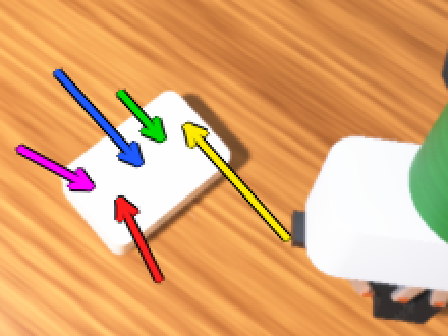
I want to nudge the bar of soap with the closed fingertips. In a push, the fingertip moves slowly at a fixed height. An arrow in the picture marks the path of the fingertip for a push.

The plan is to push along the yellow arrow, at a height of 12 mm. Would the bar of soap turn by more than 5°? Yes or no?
Yes
